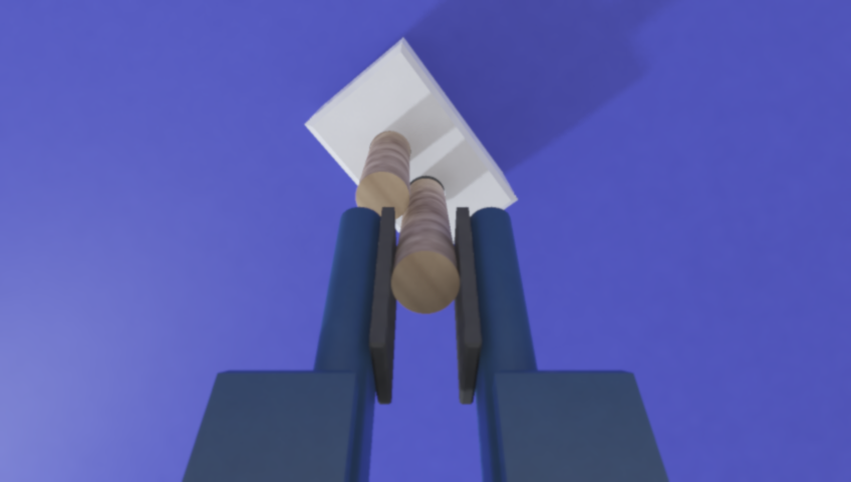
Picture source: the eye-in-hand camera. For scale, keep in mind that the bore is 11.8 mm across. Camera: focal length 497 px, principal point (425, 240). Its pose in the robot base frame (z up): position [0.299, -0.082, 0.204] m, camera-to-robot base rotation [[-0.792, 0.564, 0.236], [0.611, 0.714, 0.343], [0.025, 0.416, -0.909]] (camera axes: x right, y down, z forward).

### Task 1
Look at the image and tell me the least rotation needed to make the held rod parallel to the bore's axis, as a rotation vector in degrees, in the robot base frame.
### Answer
[-6, 3, 0]

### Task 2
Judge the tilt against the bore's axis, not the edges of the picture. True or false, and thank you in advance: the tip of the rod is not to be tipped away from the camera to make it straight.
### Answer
True

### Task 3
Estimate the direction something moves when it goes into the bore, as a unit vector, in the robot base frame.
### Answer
[0.00, 0.00, -1.00]

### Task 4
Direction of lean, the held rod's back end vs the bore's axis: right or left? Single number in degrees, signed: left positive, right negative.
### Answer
+1

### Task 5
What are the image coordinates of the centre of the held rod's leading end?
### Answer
(425, 198)

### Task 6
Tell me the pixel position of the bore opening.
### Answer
(425, 194)

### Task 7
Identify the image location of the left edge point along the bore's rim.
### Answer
(405, 196)

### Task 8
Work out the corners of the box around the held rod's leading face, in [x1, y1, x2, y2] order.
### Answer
[405, 178, 445, 217]

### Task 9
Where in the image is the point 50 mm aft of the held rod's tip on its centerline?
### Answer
(425, 255)

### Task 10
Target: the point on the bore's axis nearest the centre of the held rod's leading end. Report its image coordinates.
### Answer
(425, 197)

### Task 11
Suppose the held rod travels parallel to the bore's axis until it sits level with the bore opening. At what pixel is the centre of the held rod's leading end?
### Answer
(425, 195)
